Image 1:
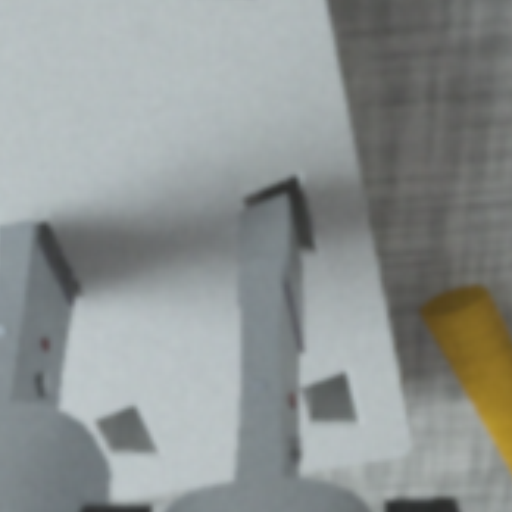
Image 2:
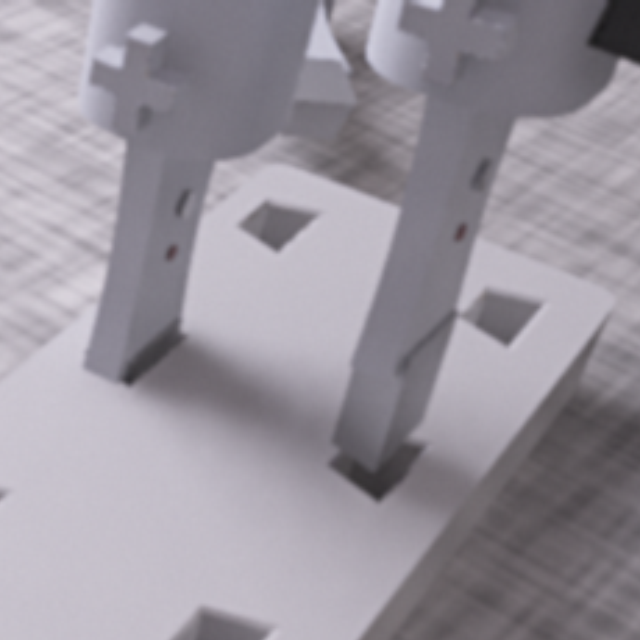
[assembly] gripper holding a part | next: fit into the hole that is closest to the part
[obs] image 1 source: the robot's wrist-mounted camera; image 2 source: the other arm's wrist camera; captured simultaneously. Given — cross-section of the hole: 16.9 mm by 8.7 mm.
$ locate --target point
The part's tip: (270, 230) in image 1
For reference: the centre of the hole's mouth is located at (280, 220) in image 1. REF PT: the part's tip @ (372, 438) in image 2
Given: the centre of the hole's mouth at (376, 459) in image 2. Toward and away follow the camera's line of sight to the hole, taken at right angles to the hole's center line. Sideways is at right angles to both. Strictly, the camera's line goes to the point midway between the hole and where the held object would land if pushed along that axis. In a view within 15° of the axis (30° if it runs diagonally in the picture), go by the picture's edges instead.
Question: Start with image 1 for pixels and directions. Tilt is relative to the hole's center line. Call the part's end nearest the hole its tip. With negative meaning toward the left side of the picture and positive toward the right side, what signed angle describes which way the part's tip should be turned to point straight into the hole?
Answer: -2°
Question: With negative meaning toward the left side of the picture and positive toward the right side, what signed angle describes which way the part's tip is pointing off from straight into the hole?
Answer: +2°
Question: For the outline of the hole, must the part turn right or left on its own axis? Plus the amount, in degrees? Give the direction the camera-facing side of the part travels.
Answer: 2° left
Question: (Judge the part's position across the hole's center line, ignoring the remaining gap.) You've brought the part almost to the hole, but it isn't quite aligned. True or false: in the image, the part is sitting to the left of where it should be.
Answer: True
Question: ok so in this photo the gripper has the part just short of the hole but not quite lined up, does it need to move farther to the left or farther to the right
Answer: farther to the right
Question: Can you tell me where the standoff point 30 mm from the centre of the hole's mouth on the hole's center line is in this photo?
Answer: (291, 367)
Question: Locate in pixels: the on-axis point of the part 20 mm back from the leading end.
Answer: (270, 327)
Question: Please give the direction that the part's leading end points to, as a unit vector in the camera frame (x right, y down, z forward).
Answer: [0.02, -0.76, 0.65]
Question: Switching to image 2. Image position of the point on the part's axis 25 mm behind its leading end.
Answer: (420, 284)
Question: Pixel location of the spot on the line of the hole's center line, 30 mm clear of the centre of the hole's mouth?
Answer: (443, 277)
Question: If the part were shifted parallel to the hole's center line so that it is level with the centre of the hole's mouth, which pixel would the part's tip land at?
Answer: (367, 452)
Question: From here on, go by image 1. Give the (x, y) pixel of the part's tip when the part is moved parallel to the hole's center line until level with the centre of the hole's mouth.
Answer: (269, 219)
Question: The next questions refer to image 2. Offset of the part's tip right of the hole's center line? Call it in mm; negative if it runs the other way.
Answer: -1.5
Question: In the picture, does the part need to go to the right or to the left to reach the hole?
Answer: It needs to go to the right.
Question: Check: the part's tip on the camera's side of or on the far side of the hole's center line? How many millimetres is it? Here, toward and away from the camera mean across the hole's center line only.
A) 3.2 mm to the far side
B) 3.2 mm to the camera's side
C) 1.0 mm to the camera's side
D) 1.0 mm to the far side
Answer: D
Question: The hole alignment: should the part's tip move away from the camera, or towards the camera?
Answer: towards
